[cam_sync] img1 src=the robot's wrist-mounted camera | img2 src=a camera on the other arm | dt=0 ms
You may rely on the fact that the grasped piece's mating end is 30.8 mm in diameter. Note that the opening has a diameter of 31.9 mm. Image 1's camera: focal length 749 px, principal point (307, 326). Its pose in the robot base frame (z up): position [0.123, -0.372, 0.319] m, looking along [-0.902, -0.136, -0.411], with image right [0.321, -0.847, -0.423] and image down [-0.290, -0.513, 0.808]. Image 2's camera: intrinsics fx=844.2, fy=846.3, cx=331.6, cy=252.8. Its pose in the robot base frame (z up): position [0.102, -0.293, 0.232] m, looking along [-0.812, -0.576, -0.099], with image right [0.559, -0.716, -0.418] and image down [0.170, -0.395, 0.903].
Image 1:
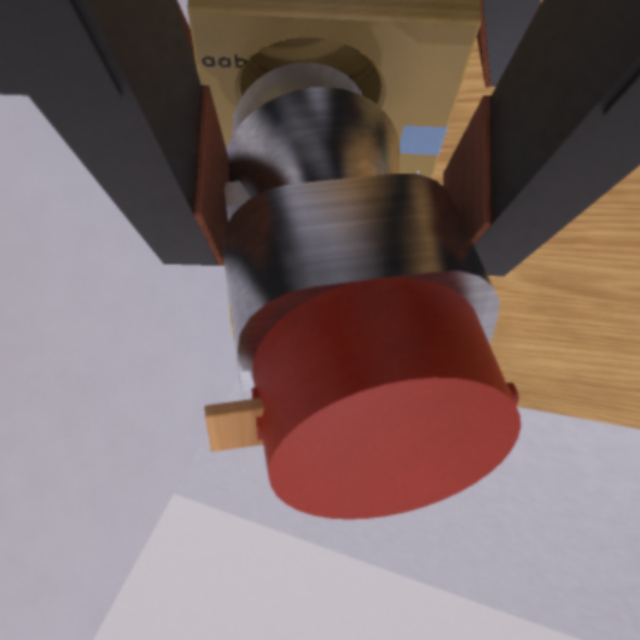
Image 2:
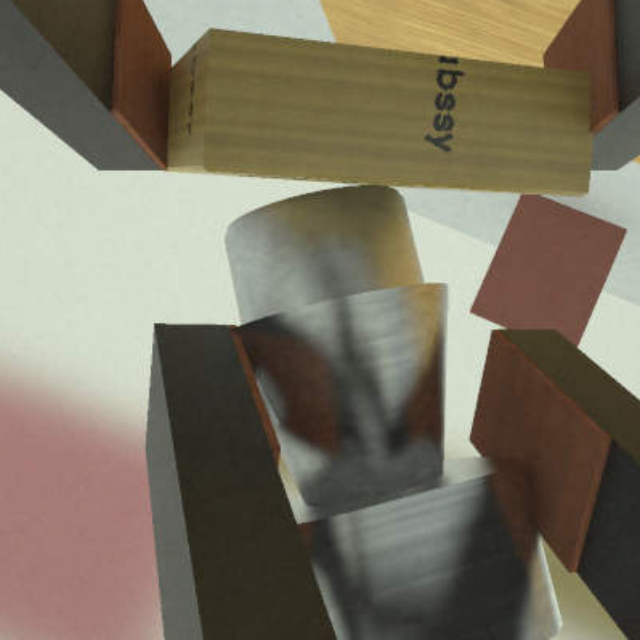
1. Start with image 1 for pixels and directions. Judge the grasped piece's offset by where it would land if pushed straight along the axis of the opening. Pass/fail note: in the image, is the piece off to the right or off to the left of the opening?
Off to the left

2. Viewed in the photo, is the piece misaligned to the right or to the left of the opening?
Left

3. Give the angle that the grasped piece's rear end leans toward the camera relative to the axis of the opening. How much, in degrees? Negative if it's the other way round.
+18

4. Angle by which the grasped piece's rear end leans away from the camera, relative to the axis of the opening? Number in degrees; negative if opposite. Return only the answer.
-18

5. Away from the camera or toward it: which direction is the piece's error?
Away from the camera.

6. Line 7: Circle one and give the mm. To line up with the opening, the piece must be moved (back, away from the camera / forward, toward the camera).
Forward, toward the camera, 3.3 mm
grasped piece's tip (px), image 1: (299, 122)
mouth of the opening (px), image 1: (310, 93)
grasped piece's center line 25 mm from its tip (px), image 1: (319, 191)
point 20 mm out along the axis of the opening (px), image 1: (307, 168)
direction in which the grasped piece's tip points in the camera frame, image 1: [-0.17, -0.74, 0.64]
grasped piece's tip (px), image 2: (313, 213)
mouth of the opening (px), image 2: (334, 181)
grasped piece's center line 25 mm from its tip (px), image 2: (345, 360)
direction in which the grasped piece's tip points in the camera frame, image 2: [-0.22, -0.96, 0.17]
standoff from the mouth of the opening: 5.5 mm
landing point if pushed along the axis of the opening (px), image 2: (315, 180)
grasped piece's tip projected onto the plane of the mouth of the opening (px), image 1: (300, 102)

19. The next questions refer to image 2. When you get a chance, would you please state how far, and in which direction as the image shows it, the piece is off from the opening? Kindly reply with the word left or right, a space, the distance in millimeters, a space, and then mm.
left 3.1 mm

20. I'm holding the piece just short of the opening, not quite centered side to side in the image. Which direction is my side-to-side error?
Leftward.
